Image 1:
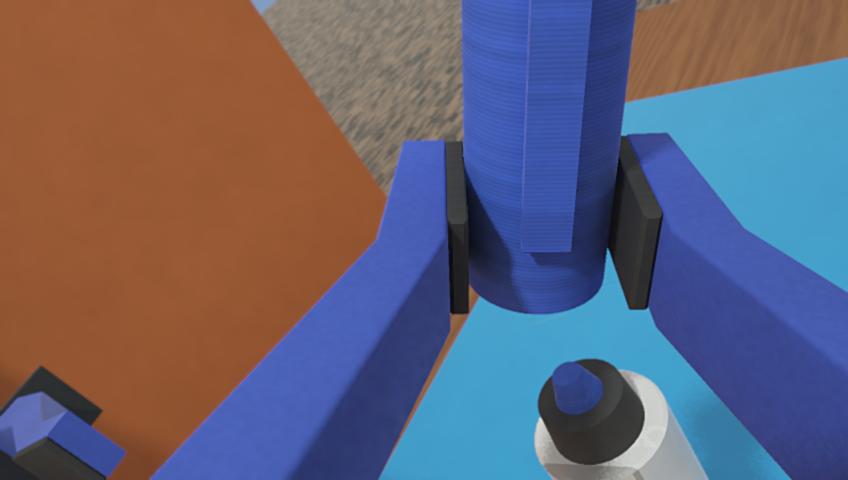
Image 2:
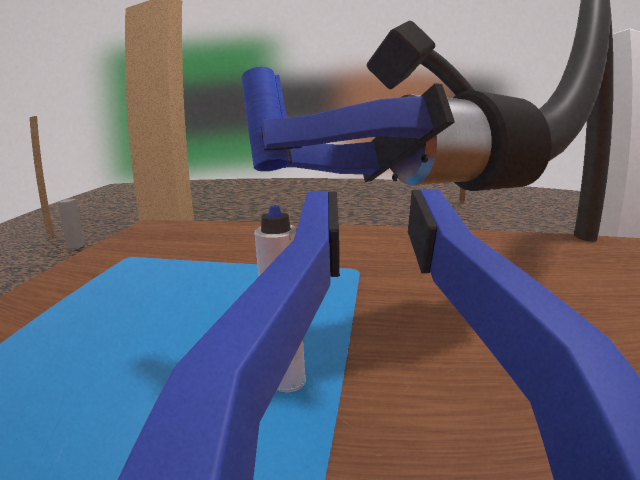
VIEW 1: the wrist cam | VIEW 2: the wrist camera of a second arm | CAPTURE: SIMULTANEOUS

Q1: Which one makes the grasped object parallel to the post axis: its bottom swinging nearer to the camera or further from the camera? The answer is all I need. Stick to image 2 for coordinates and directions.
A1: further
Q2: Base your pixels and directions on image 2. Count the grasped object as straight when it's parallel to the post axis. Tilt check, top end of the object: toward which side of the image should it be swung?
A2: Right
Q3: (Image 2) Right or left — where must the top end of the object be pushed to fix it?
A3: It must be pushed to the right.
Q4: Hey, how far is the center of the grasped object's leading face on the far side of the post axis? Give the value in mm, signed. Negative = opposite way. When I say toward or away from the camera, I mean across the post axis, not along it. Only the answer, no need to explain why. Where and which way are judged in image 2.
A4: +4.1
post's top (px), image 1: (566,373)
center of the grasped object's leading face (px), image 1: (533,271)
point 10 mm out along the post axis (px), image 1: (539,330)
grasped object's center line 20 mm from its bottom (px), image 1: (540,140)
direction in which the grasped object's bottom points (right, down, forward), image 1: [0.04, 0.83, 0.56]
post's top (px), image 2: (274,206)
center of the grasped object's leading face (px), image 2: (271,165)
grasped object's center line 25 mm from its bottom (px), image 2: (264,122)
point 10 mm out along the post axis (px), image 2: (273,187)
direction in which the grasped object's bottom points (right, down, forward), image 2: [0.19, 0.98, -0.11]
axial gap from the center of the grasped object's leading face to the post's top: 20.7 mm
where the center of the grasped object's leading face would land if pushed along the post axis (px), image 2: (273,204)
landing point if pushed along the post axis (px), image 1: (591,367)
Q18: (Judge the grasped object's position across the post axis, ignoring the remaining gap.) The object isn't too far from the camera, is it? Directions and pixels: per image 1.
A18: No, it isn't.
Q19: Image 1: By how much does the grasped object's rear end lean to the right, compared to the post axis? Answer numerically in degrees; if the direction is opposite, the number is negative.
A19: +26.3
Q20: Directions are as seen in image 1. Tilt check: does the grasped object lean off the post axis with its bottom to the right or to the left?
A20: left
